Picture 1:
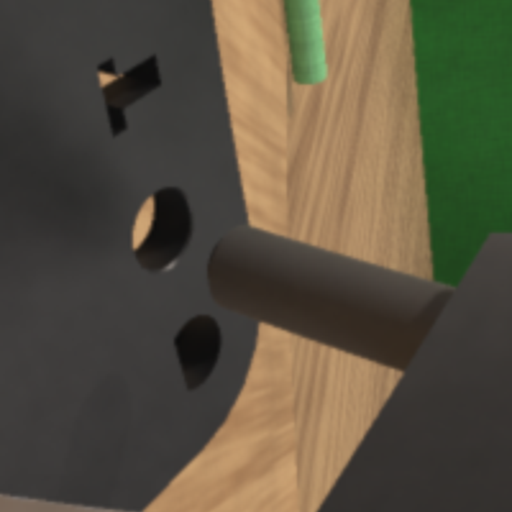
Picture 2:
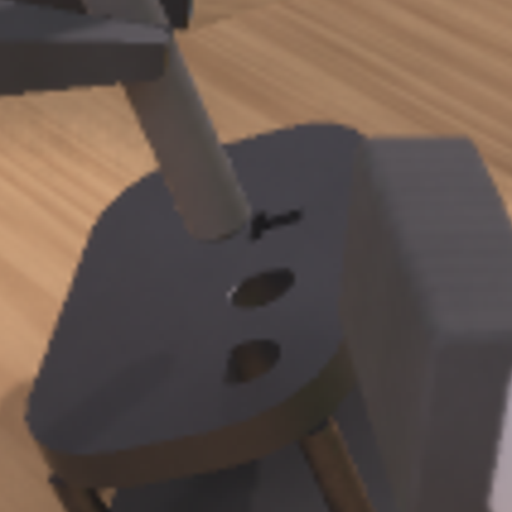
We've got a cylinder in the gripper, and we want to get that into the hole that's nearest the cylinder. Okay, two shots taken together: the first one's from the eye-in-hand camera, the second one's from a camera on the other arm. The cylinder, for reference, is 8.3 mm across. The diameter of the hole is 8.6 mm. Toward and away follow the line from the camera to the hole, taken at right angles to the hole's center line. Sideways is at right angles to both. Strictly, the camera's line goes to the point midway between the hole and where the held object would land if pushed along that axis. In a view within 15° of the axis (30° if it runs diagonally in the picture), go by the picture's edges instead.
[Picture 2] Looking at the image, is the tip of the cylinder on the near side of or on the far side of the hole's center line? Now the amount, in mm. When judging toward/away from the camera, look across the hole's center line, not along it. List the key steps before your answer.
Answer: Picture 2: tip at (223, 230), hole at (262, 287)
Picture 1: tip at (226, 263), hole at (164, 230)
Let g be the gap along the axis, d the offset away from picture 2's camera, and s the offset to the right in picture 2
s ≈ -1.4 mm
In picture 2 it looks 8.7 mm out along the axis: 0.87 g + 0.49 d = 8.7
In picture 1 it looks 6.6 mm out along the axis: 0.77 g - 0.58 d + 0.28 s = 6.6
Solving: g = 9.6 mm, d = 0.7 mm
=> Far side, 0.7 mm
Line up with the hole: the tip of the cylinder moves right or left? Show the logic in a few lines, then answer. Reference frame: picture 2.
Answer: Tip at (223, 230), hole at (262, 287)
Gap along the axis ≈ 9.6 mm
Pushed straight in, it lands at (250, 289)
Its miss has a component of 11.1 px left
Scale that way ≈ 7.73 px/mm
Offset = 11.1 / 7.73 = 1.4 mm
=> Right
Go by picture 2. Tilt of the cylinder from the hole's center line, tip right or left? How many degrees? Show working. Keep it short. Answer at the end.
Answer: Tip at (223, 230)
30 mm back along its center line: (133, 29)
If it were straight, that would be at (133, 29)
The difference has a component of 0.0 px right
At about 8.31 px/mm, that's 0.0 / 8.31 = 0.0 mm
Its tail end leans asin(0.0 / 30) = 0° that way
=> 0°
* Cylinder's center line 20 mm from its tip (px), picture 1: (405, 322)
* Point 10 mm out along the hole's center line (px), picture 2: (234, 225)
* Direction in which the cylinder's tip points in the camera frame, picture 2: [0.40, 0.81, 0.42]
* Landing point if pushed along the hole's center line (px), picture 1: (154, 237)
